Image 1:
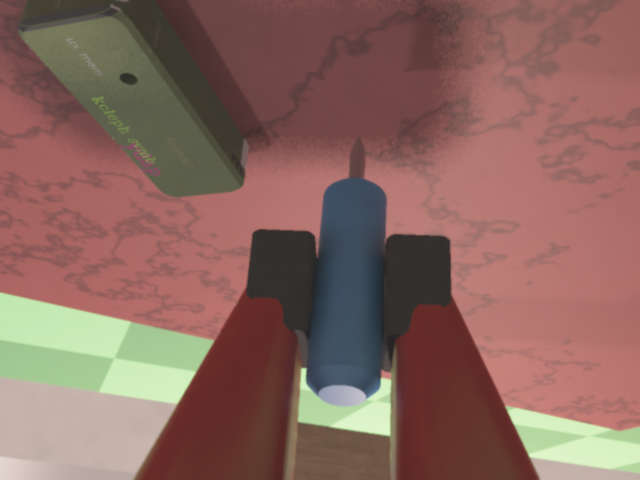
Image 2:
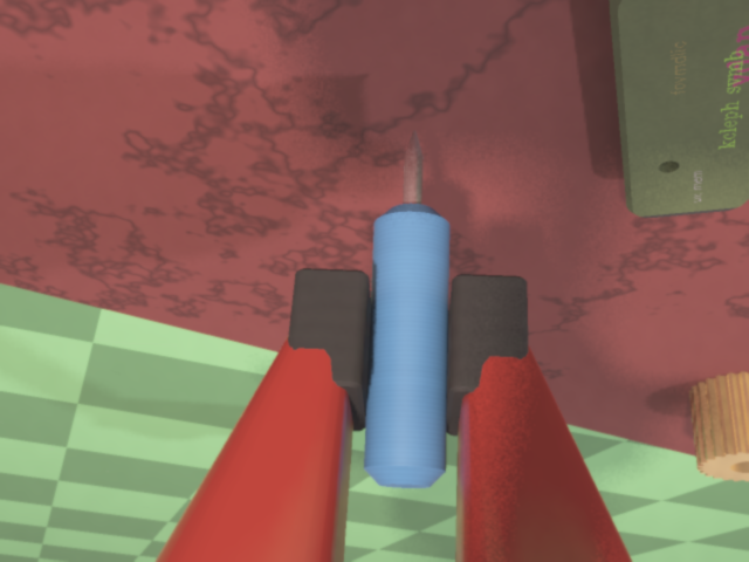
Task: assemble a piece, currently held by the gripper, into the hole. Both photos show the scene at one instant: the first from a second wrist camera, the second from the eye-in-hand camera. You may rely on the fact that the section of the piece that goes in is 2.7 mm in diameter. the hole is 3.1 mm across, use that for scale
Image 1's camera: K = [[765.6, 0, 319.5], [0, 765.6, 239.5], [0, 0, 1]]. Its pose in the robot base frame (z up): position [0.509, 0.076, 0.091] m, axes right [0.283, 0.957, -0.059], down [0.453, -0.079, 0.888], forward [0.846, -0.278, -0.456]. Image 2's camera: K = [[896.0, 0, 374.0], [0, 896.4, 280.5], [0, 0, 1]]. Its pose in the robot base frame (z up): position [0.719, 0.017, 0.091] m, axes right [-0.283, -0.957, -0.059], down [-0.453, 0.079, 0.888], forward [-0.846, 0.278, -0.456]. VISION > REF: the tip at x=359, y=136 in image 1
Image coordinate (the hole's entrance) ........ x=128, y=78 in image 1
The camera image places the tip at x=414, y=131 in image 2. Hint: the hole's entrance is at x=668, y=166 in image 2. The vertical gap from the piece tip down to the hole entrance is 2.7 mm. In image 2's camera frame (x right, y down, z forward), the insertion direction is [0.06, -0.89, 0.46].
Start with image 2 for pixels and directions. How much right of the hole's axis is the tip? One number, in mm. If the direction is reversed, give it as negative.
-37.0
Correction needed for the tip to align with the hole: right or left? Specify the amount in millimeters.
Right, 37.0 mm
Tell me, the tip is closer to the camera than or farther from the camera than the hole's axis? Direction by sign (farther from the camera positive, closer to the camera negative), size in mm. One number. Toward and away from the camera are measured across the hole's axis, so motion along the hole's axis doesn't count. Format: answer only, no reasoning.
-16.9
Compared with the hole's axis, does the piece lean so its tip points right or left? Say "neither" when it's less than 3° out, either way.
neither
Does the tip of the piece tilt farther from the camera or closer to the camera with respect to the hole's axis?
Closer
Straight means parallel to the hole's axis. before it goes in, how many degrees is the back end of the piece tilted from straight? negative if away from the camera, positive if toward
-10.0°
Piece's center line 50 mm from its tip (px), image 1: x=342, y=395
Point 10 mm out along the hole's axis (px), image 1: x=118, y=127
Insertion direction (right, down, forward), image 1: [0.06, -0.89, 0.46]
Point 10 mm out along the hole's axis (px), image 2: x=674, y=222
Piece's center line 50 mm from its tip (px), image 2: x=404, y=484
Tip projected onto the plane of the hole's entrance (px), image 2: x=415, y=115
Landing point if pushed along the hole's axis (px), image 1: x=359, y=124
